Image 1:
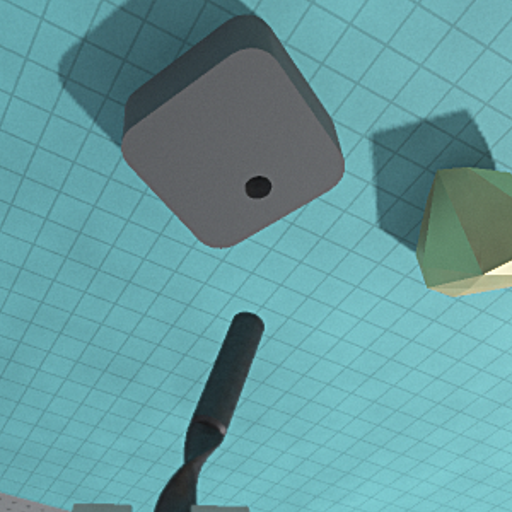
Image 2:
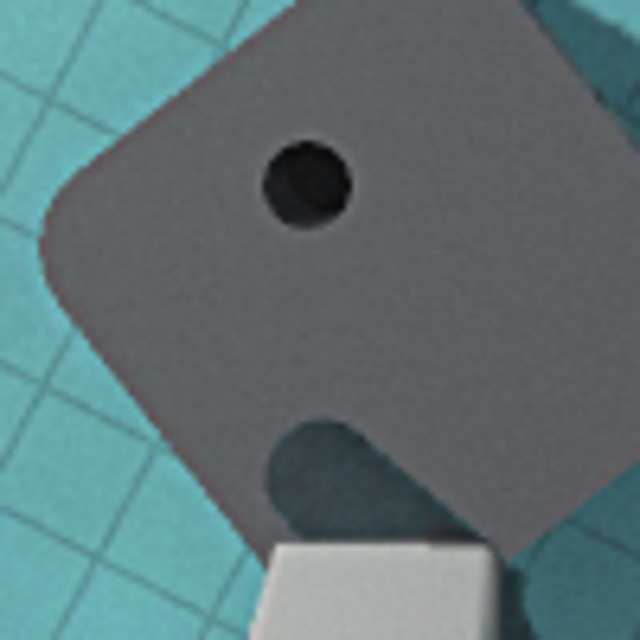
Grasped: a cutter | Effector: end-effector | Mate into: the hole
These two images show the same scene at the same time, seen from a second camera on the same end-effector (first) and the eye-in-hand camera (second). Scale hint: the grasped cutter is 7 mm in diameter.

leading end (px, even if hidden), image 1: [249, 322]
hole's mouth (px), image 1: [258, 187]
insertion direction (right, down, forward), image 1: [0.02, -0.74, 0.67]
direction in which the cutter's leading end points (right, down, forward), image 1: [0.34, -0.68, 0.64]
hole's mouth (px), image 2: [307, 185]
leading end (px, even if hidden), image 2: [318, 472]
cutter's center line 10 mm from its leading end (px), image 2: [355, 508]
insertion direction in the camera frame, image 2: [0.01, -0.02, 1.00]
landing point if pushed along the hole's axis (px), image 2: [400, 321]
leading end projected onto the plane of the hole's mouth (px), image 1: [232, 150]

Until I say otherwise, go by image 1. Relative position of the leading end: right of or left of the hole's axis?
left

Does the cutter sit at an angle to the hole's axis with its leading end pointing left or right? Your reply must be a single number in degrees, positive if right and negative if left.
18

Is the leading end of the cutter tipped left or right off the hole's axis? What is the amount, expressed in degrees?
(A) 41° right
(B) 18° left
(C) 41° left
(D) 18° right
D

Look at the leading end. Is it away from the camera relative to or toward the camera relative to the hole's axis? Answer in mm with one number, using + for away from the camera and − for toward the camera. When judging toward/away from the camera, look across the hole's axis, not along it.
-13

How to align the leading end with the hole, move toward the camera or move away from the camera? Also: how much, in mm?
13 mm away

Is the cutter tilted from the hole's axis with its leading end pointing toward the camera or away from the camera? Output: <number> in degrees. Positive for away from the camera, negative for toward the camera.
5

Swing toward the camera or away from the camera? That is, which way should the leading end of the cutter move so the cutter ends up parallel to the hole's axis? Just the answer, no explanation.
toward
